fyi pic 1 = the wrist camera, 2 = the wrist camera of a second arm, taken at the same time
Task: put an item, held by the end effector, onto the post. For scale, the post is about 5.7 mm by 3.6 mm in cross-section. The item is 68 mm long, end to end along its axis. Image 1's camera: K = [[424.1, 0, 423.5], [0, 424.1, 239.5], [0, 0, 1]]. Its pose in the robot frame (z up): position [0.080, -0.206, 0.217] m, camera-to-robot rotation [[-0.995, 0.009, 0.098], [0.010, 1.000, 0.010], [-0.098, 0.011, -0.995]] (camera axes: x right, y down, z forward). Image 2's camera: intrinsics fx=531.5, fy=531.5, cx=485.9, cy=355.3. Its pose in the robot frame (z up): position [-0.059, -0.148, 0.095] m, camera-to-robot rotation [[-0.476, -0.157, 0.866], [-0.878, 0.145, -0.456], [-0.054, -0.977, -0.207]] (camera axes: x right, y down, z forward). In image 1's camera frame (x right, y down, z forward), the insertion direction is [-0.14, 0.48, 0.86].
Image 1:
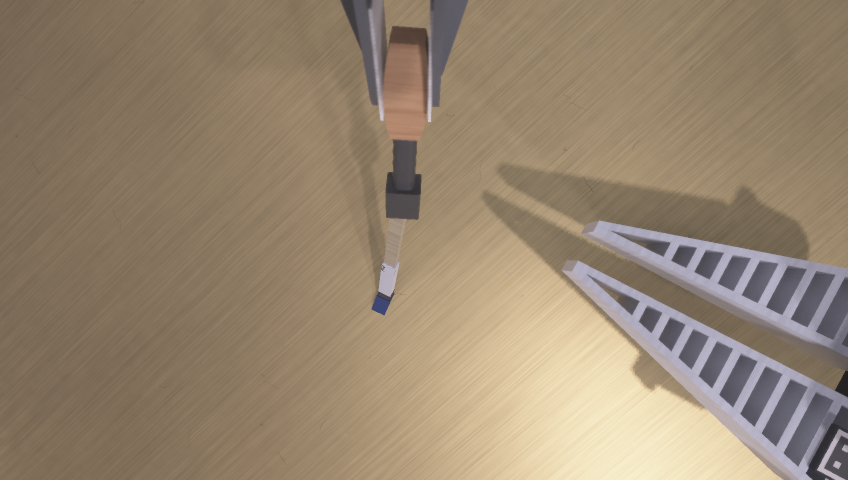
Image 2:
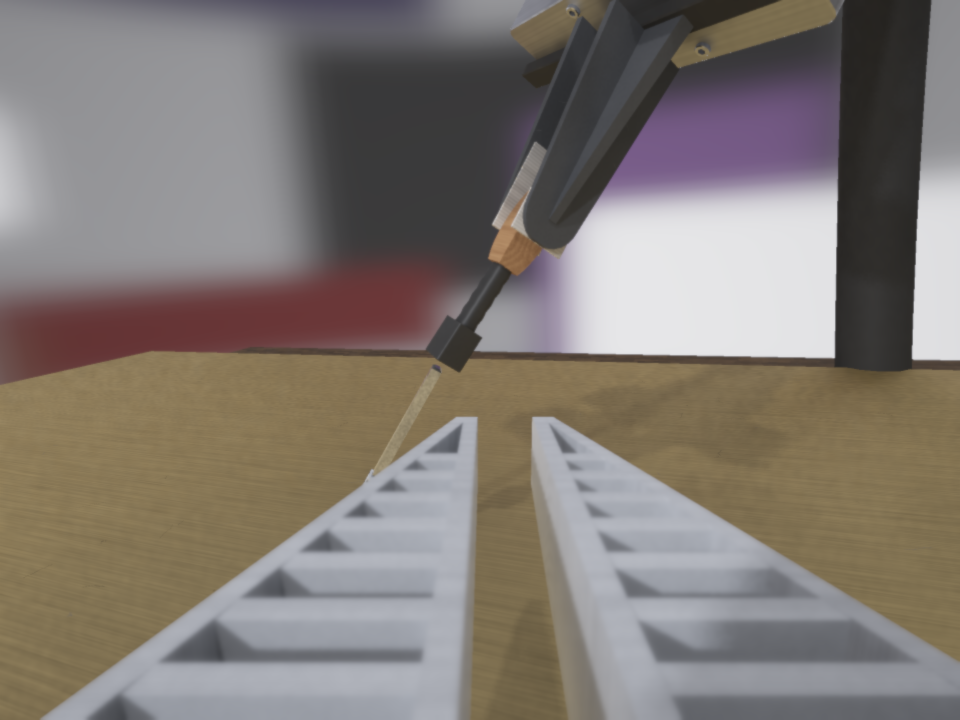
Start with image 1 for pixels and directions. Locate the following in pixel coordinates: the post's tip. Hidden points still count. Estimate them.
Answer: (399, 211)

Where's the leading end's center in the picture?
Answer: (402, 208)

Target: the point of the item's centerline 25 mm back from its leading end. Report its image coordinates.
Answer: (404, 160)

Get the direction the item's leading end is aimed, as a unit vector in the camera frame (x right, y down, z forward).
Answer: [-0.06, 0.58, 0.81]

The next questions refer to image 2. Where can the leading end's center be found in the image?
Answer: (442, 361)

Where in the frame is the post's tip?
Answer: (438, 366)

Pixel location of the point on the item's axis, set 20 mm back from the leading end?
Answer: (474, 311)

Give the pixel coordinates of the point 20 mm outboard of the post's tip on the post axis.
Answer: (466, 316)

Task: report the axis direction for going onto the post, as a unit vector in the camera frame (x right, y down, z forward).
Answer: [-0.49, 0.86, 0.15]

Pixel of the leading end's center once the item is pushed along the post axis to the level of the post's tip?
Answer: (438, 368)

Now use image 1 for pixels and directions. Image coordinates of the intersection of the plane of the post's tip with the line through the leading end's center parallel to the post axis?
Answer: (402, 212)

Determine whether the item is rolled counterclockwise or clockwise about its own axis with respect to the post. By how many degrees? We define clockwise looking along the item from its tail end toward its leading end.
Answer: 21 degrees counterclockwise

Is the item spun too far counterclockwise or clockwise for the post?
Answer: Counterclockwise

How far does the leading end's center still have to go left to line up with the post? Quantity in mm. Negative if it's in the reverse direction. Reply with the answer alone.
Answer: 1.3

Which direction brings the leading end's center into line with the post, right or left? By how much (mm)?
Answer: 1.3 mm left

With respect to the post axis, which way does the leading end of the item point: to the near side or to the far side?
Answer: near side

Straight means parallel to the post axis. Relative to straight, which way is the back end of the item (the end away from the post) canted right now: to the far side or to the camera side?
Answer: Far side

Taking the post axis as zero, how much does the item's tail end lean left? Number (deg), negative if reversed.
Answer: 5

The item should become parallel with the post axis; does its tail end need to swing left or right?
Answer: right
